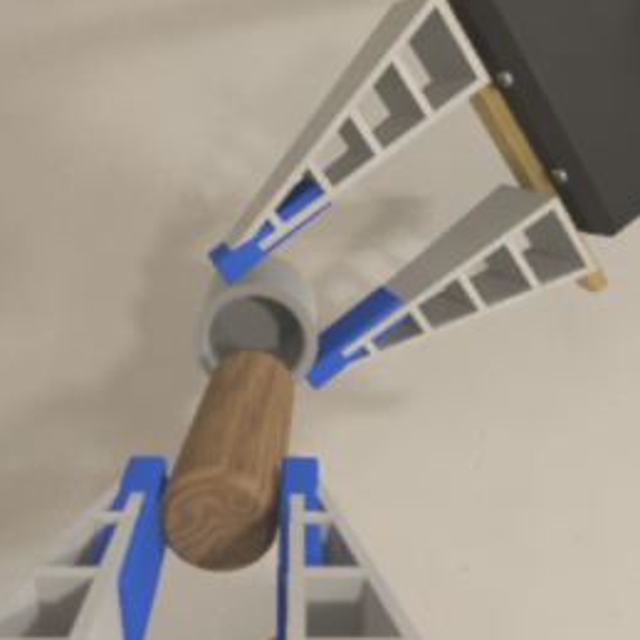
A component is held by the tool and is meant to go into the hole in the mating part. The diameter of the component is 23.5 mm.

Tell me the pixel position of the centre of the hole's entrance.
(255, 343)
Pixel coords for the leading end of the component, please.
(252, 388)
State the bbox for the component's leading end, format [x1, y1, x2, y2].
[216, 355, 287, 421]
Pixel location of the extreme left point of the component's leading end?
(216, 383)
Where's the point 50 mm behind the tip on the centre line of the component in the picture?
(229, 476)
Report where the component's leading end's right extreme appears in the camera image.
(287, 393)
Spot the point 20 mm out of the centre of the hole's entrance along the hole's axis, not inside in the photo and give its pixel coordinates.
(251, 372)
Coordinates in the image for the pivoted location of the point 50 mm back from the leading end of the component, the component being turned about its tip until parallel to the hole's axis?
(239, 492)
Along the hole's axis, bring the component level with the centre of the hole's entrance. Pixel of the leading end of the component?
(255, 359)
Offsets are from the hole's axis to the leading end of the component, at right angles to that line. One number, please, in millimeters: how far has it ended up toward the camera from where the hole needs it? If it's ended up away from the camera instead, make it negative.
-5 mm
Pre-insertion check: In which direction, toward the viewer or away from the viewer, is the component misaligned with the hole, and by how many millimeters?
Away from the viewer, 5 mm
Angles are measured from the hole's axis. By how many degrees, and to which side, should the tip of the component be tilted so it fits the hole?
3° to the left
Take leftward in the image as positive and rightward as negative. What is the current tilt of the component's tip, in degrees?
-3°
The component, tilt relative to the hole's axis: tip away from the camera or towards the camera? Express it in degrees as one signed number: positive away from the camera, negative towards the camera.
4
